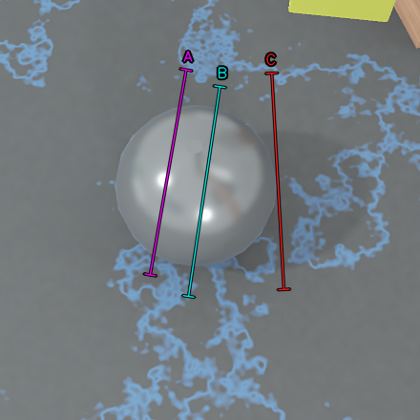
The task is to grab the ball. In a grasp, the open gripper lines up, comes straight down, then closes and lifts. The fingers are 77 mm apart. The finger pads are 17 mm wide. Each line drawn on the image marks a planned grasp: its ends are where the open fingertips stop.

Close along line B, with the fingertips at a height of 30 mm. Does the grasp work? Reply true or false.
true
